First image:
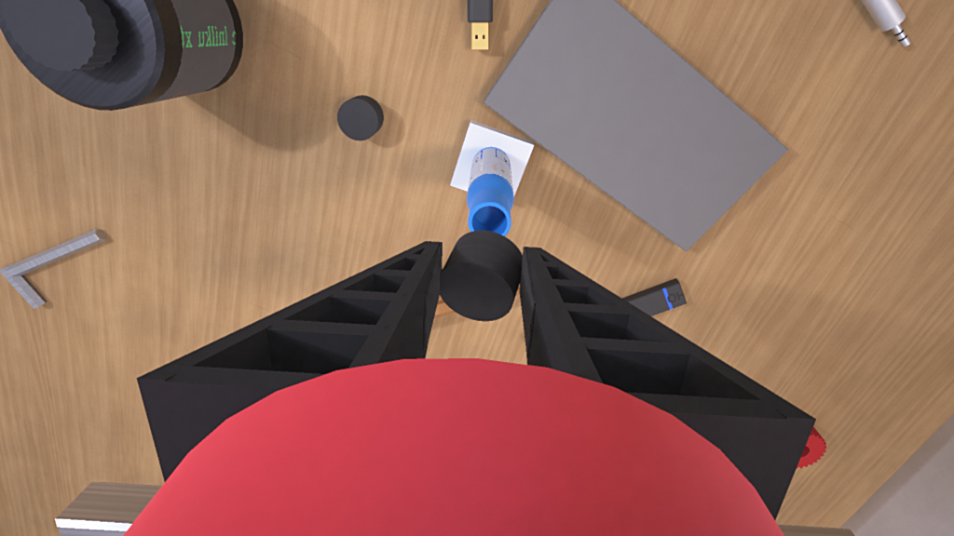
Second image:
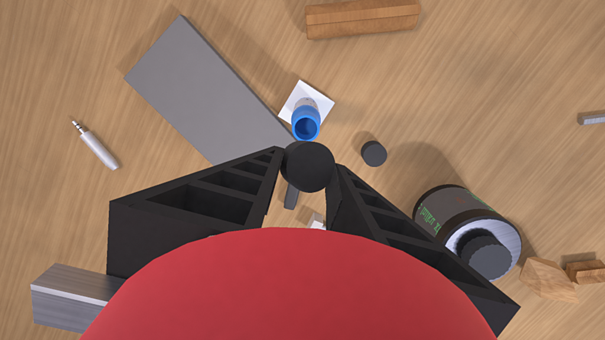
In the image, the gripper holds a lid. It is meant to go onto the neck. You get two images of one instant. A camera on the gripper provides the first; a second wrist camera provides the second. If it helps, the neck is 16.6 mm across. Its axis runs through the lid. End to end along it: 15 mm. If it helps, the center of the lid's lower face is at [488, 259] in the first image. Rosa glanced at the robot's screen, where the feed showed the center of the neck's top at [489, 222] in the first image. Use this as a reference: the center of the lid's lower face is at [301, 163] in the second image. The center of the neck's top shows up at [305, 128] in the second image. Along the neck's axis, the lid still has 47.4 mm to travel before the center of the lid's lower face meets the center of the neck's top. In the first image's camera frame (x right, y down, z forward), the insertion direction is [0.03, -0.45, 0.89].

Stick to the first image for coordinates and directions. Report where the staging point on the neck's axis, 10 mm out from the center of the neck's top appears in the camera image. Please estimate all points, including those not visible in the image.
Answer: [489, 232]
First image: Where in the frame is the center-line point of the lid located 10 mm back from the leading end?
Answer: [479, 282]
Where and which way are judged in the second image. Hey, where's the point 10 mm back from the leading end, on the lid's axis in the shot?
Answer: [308, 166]
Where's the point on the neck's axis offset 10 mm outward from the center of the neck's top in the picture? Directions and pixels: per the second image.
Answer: [305, 132]
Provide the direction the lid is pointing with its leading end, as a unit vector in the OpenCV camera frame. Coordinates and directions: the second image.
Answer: [-0.28, -0.13, 0.95]
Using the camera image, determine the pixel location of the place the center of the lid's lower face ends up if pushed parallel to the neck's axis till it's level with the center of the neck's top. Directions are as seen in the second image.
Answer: [302, 139]
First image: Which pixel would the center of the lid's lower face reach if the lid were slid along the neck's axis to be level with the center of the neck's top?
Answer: [490, 205]
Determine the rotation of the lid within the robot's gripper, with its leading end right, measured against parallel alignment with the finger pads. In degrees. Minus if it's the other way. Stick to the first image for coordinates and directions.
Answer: 13
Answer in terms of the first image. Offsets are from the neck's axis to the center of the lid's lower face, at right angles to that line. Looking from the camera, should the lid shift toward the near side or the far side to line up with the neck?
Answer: Far side
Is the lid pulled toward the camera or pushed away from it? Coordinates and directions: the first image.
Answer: pulled
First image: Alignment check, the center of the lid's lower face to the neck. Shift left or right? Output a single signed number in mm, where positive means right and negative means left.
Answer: 0
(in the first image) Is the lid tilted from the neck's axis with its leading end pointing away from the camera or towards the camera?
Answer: towards
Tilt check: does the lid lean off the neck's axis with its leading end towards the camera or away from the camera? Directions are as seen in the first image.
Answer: towards
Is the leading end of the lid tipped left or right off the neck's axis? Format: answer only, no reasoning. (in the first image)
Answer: right
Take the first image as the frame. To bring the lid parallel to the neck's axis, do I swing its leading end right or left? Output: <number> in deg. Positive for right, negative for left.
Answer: -14
